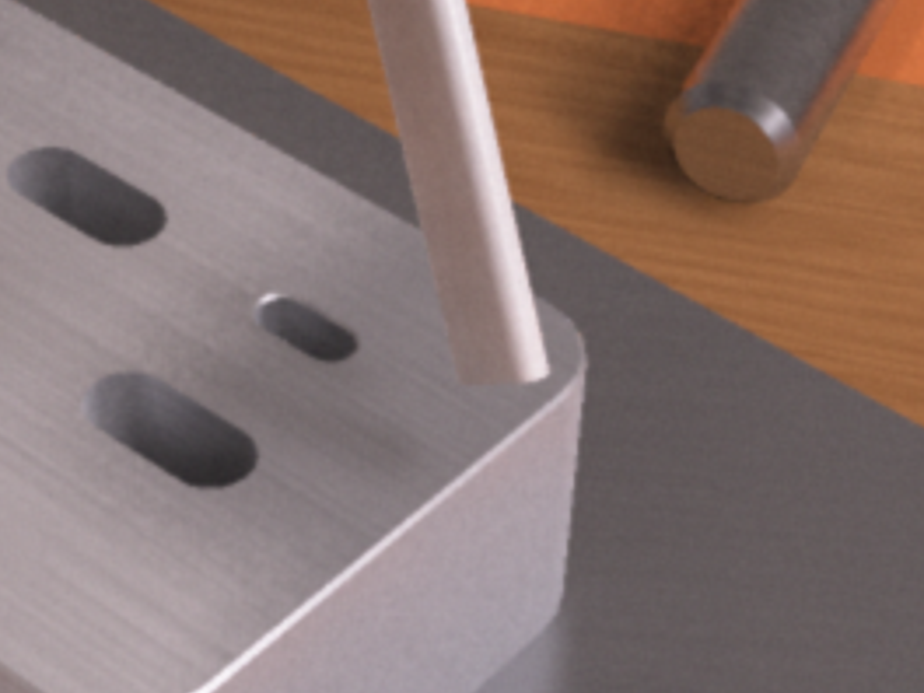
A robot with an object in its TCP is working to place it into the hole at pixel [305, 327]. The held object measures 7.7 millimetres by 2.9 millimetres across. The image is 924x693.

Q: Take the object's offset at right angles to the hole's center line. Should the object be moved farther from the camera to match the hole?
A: Yes
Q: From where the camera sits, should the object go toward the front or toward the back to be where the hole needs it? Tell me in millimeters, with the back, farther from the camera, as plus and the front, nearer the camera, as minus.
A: +13.5 mm
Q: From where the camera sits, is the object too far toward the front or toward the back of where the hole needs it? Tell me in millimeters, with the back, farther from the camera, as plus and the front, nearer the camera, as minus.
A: -13.5 mm
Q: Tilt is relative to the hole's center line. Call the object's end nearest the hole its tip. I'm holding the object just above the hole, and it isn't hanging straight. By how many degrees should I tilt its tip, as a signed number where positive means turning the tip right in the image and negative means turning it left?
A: -16°
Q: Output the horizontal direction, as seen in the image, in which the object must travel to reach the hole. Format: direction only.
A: left
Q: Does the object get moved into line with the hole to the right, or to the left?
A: left
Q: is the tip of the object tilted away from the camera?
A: no
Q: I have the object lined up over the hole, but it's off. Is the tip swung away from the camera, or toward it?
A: Toward the camera.
